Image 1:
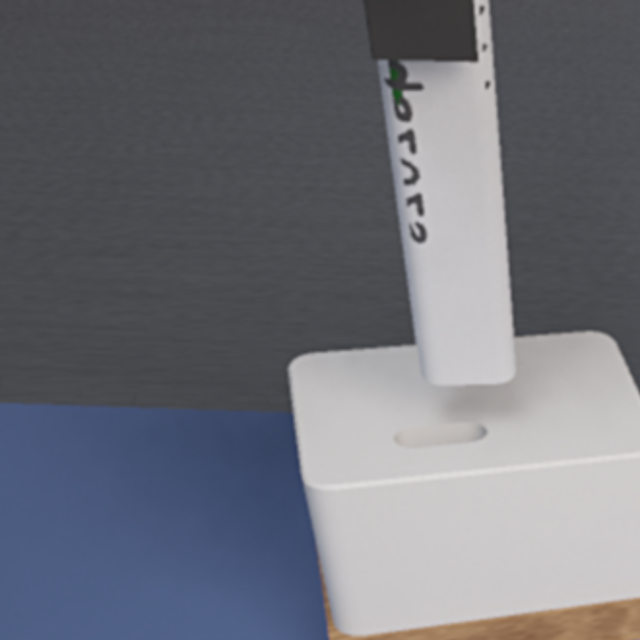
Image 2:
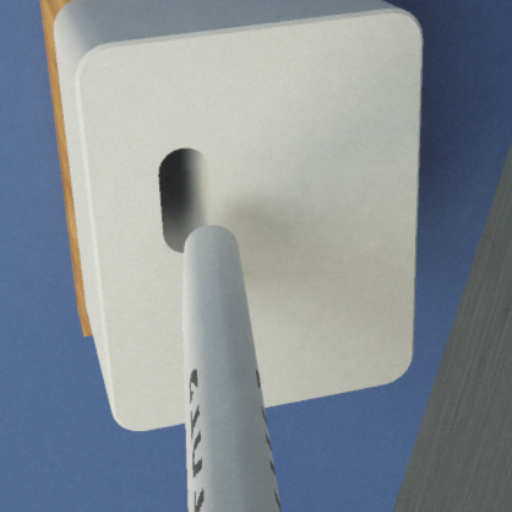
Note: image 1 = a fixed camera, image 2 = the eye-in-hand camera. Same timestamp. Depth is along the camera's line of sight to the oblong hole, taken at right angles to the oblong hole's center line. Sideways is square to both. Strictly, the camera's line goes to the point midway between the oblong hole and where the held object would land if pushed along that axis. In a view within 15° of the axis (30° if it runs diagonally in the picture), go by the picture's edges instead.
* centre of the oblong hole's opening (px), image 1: [441, 435]
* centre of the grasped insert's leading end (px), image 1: [468, 371]
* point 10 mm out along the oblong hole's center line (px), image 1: [435, 394]
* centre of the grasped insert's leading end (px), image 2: [210, 280]
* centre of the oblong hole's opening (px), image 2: [185, 201]
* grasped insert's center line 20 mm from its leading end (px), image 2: [216, 351]
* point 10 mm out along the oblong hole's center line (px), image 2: [199, 226]
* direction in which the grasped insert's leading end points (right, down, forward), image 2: [0.01, -0.35, 0.94]
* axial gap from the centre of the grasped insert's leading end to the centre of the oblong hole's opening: 15 mm
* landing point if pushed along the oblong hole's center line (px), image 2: [189, 240]
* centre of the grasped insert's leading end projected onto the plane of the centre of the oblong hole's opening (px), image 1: [475, 431]
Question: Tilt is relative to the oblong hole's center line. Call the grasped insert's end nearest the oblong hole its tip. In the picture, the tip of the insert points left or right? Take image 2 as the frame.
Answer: right
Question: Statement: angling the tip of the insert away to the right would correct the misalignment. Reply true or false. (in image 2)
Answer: false
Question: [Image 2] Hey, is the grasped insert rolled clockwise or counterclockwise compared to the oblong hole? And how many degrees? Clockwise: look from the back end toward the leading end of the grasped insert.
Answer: 5 deg clockwise
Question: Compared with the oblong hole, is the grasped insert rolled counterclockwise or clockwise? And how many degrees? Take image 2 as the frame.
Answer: 5 deg clockwise
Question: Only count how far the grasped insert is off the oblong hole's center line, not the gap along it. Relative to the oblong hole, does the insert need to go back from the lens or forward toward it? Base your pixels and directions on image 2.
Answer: Forward toward the lens, 7 mm.
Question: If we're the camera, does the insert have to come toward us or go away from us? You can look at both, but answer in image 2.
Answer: toward us
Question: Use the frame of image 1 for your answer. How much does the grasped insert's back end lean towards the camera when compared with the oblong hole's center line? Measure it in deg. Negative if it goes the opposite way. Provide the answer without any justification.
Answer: 12
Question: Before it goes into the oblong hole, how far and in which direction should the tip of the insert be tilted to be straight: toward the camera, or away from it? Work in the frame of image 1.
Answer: 12° toward the camera
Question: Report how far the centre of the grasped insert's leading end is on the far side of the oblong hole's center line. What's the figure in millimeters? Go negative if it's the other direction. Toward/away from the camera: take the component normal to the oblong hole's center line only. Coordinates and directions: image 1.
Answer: 1
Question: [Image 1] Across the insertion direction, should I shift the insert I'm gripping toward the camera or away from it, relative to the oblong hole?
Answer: I should shift it toward the camera.
